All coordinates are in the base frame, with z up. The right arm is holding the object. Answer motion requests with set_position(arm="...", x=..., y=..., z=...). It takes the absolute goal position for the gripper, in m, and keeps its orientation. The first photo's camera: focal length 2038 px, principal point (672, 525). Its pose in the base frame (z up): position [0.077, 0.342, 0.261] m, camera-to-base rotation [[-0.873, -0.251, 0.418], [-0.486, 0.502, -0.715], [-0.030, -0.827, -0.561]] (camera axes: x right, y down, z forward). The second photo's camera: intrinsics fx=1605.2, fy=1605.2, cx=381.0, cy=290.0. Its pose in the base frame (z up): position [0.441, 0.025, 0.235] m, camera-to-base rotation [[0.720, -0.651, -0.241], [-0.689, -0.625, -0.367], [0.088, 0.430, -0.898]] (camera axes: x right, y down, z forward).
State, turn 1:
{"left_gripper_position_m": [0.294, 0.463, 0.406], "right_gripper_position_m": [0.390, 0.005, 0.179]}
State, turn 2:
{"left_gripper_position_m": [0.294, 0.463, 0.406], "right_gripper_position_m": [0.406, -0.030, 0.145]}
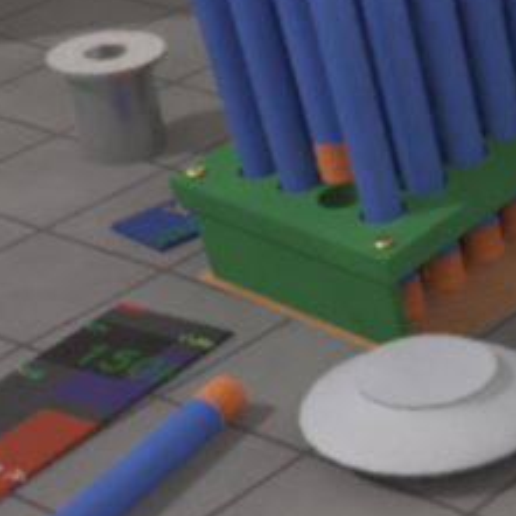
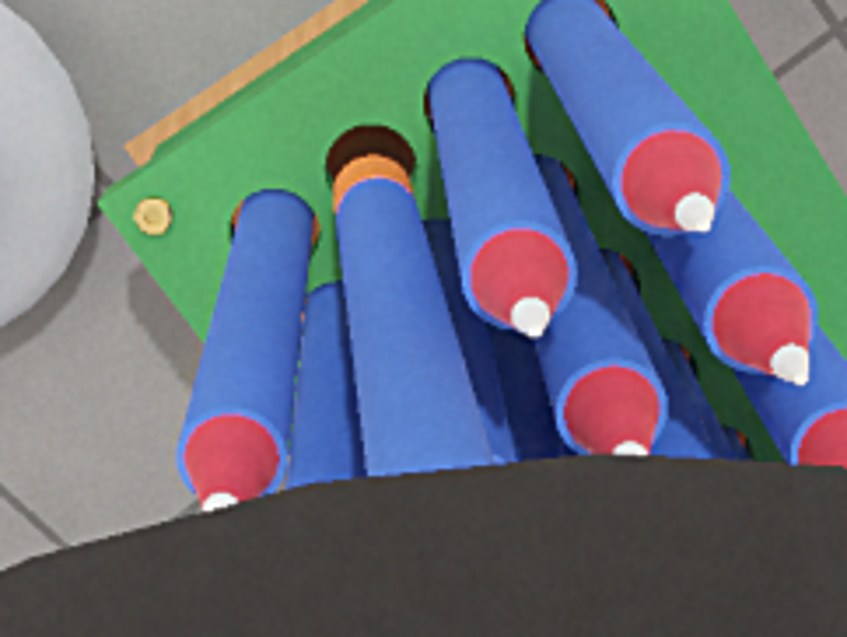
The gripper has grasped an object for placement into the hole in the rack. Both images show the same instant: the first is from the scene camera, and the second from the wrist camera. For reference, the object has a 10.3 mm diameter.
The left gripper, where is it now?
[0.294, 0.463, 0.406]
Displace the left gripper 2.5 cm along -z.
set_position(arm="left", x=0.294, y=0.463, z=0.381)
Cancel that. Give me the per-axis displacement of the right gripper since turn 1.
[0.016, -0.035, -0.034]
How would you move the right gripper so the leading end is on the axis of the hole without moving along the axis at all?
set_position(arm="right", x=0.407, y=-0.029, z=0.145)
